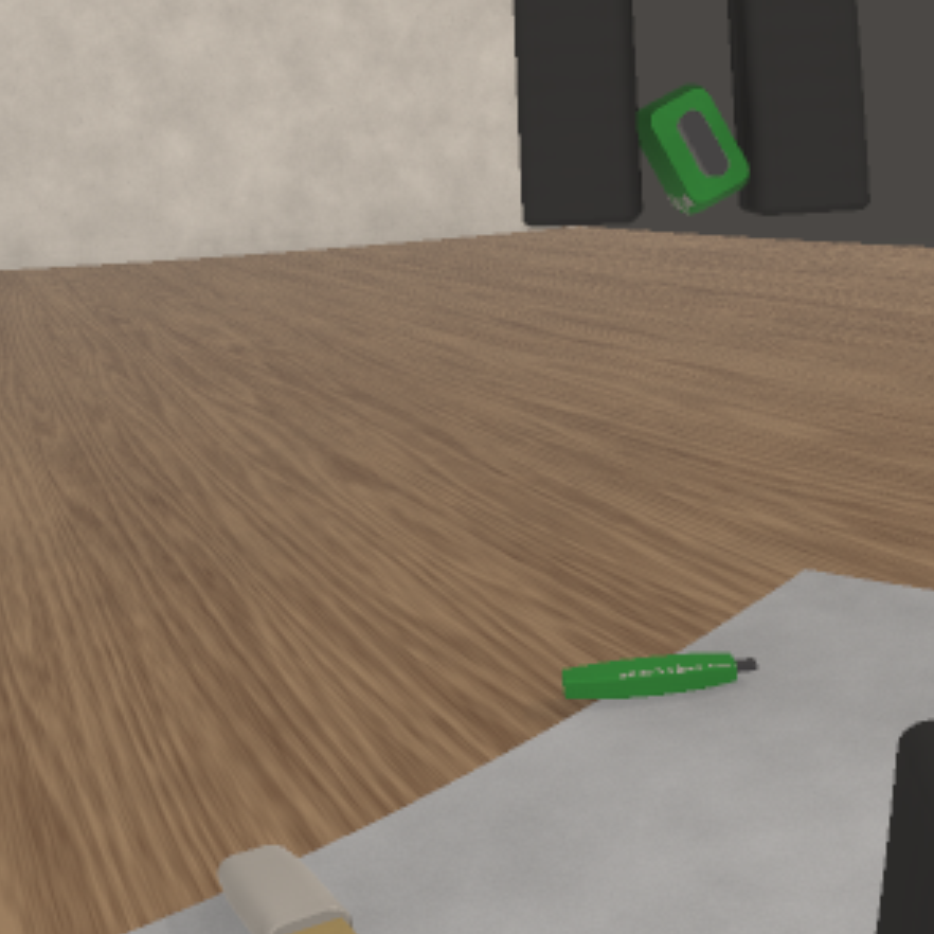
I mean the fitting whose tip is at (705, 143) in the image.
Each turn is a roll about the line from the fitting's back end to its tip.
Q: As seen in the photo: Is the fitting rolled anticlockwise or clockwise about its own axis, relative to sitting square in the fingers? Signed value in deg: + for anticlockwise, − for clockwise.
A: 26
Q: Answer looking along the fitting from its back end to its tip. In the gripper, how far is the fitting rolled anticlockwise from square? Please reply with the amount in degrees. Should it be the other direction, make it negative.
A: -26
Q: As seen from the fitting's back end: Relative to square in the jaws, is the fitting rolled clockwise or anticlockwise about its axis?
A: clockwise
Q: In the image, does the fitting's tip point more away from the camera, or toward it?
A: toward
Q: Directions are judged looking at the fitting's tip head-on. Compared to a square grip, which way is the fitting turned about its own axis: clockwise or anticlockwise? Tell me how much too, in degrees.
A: anticlockwise, 26°
